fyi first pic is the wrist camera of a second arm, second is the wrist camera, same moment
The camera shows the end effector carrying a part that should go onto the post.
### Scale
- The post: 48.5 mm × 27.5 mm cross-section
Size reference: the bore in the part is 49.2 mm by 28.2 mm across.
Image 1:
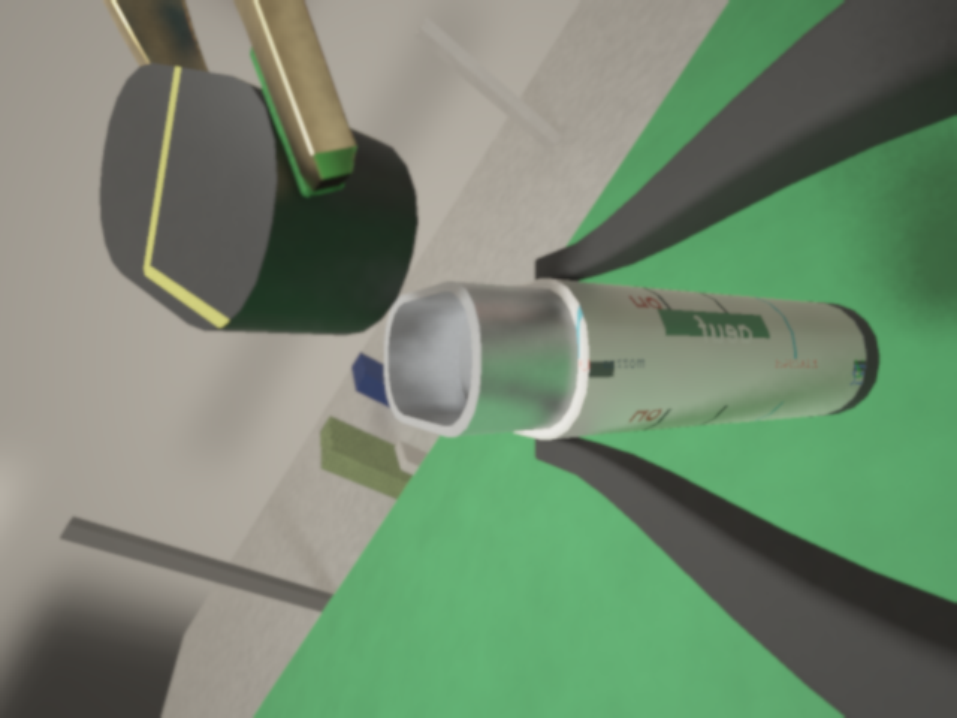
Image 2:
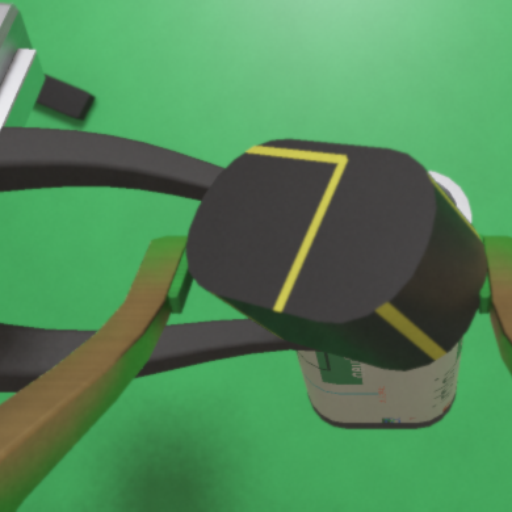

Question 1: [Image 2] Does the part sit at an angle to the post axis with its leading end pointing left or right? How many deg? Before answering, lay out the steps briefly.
Leading end at [363, 273]
20 mm back along its center line: [312, 228]
If it were straight, that would be at [359, 224]
The difference has a component of 47.7 px left
At about 5.55 px/mm, that's 47.7 / 5.55 = 8.6 mm
Its rear end leans asin(8.6 / 20) = 25° that way, so its leading end points right
Final answer: Right, 25°

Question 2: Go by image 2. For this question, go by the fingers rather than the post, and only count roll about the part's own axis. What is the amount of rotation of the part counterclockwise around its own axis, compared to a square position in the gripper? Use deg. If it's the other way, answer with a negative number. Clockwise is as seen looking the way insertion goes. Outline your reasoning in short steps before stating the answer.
Across its leading end, its midline runs from [332, 354] to [391, 201]
Square in the fingers, that would run from [360, 355] to [366, 203]
So it's rolled about 22° clockwise
Final answer: -22

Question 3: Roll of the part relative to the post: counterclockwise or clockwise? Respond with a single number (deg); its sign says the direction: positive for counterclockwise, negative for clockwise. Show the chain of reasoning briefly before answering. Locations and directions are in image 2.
Across its leading end, its midline runs from [332, 354] to [391, 201]
Matched to the post, that would run from [360, 355] to [366, 203]
So it's rolled about 22° clockwise
Final answer: -22

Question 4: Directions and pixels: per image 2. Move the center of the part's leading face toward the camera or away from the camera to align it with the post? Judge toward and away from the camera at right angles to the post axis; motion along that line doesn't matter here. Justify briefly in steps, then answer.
Image 2: leading end at [363, 273], post at [371, 218]
Image 1: leading end at [310, 222], post at [422, 358]
Let g be the gap along the axis, d the offset away from image 2's camera, and s the offset to the right in image 2
s ≈ -2.6 mm
In image 2 it looks -10.6 mm out along the axis: 0.49 g + 0.87 d + 0.01 s = -10.6
In image 1 it looks 19.7 mm out along the axis: 0.93 g - 0.04 d + 0.37 s = 19.7
Solving: g = 21.2 mm, d = -24.1 mm
Final answer: Away

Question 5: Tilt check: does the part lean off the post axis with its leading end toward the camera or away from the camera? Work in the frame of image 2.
Toward
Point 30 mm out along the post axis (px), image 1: [257, 358]
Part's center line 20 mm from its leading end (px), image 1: [194, 194]
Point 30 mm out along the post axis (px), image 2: [366, 147]
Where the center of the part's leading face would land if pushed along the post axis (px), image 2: [367, 317]
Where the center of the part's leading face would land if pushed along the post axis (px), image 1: [422, 235]
